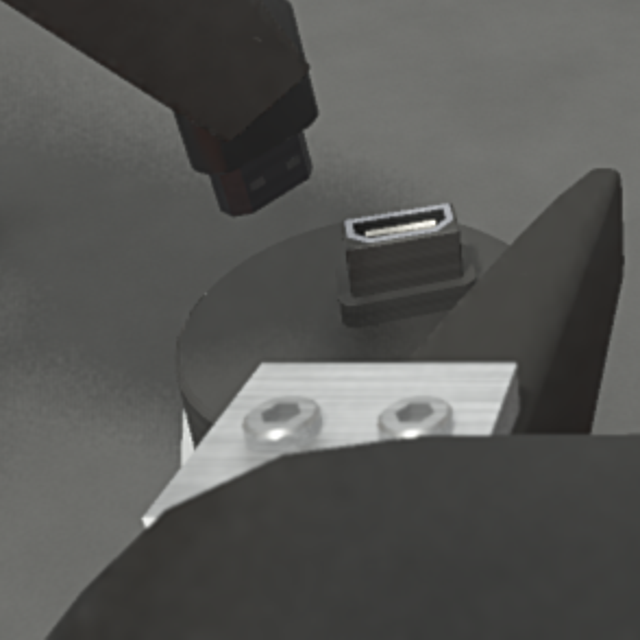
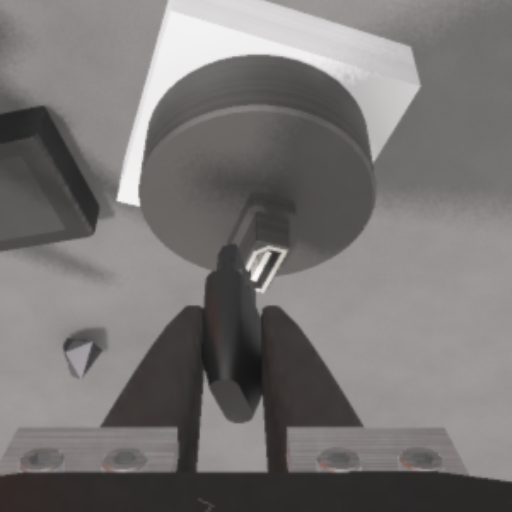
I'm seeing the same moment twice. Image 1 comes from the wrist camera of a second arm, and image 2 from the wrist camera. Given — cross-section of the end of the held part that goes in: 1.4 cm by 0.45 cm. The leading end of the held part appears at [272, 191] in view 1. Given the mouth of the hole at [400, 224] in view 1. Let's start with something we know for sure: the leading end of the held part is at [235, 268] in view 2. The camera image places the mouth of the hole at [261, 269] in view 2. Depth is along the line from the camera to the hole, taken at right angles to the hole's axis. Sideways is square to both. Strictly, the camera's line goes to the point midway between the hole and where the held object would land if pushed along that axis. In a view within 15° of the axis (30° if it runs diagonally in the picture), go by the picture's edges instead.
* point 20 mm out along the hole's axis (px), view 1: [389, 120]
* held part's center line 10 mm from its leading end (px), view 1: [255, 134]
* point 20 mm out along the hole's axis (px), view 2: [261, 336]
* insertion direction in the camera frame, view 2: [0.01, -0.75, 0.66]
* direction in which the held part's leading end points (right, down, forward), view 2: [0.01, -0.69, 0.72]
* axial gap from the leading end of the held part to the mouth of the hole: 18 mm
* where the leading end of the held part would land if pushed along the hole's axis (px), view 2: [236, 208]
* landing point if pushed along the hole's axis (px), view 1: [288, 288]
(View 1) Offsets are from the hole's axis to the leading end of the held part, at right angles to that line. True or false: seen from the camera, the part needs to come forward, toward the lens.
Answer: False
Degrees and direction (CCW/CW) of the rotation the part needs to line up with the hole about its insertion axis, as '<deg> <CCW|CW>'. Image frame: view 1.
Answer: 36 CW
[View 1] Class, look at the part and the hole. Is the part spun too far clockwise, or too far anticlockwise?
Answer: anticlockwise
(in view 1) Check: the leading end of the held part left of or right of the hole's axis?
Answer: left
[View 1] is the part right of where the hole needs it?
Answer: no
